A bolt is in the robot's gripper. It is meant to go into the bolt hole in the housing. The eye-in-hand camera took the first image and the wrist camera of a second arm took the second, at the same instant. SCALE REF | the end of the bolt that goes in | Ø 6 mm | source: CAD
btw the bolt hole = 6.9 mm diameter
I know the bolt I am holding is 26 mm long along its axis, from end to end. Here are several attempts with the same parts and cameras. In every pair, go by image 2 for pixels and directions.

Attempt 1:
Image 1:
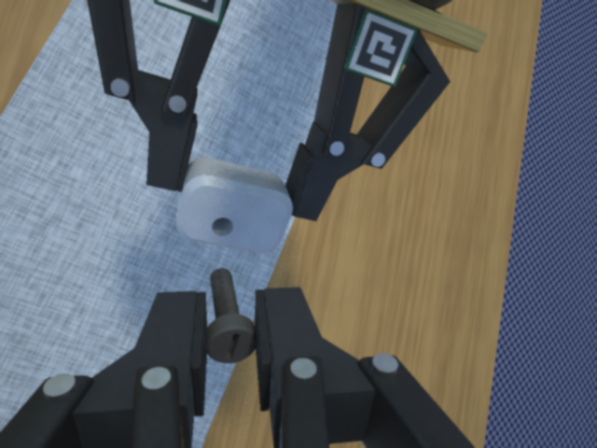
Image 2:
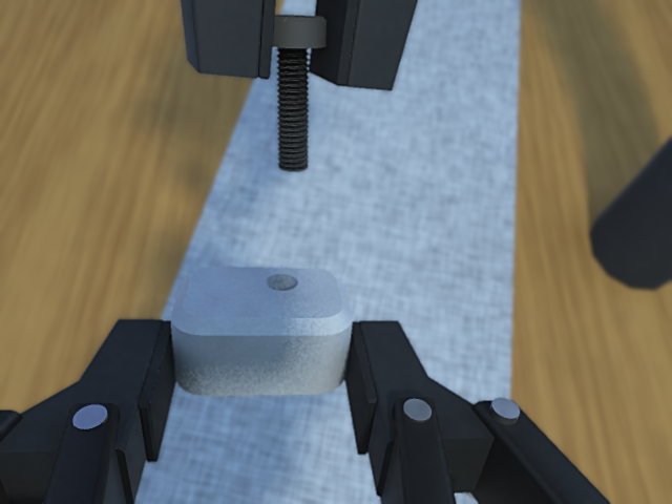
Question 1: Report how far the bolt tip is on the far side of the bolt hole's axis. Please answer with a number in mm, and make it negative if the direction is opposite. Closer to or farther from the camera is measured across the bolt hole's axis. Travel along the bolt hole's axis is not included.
+1.6
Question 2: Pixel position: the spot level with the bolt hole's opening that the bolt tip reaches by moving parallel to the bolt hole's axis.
(287, 278)

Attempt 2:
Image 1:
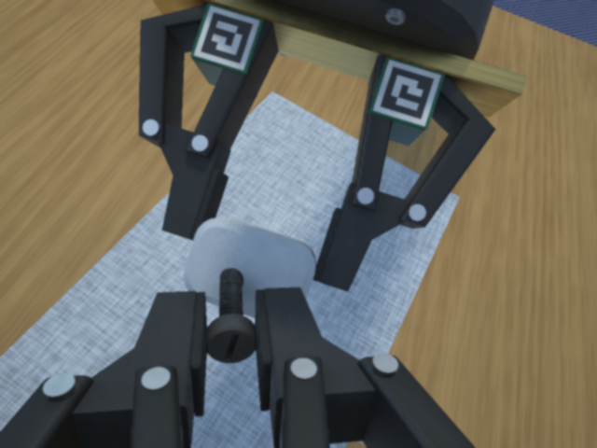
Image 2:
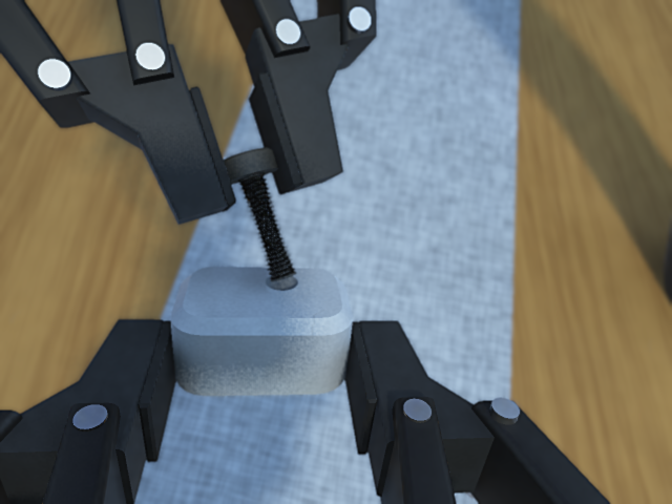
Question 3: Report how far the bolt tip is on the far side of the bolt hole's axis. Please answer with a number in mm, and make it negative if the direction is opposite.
-1.3
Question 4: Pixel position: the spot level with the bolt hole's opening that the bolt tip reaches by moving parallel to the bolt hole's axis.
(283, 285)

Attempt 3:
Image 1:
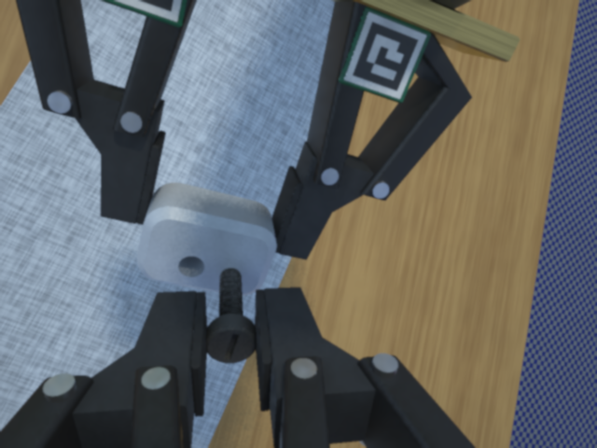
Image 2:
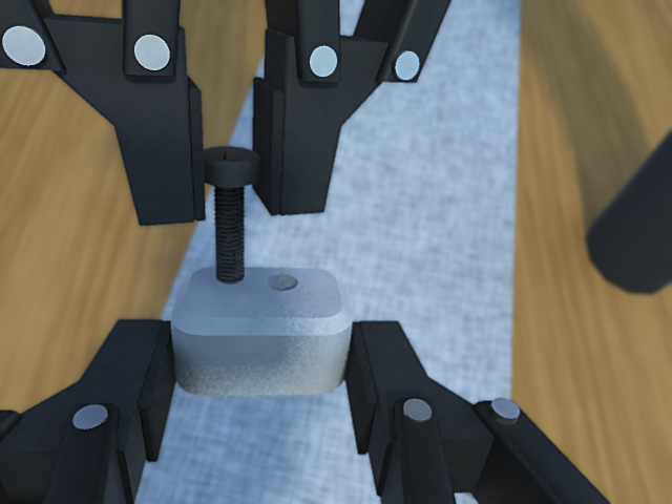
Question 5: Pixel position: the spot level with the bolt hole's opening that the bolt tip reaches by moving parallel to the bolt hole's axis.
(230, 281)

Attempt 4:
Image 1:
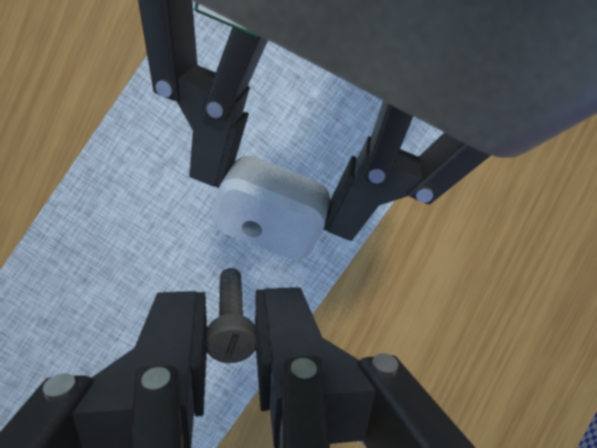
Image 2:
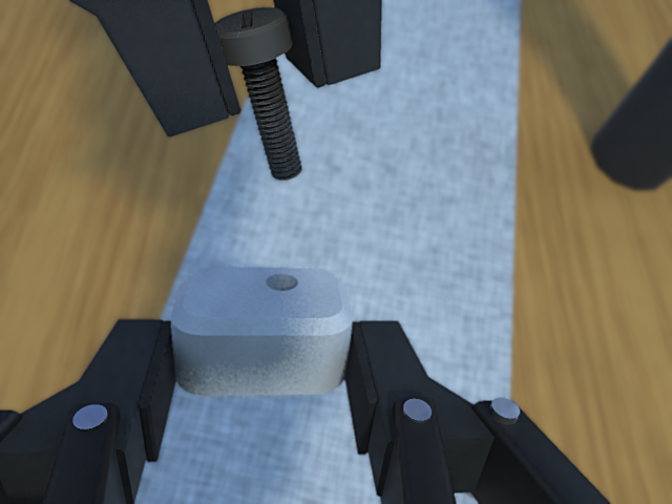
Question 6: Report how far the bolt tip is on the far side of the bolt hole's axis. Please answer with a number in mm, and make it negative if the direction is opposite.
-4.2
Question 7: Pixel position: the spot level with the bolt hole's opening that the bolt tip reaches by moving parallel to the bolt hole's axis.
(281, 292)
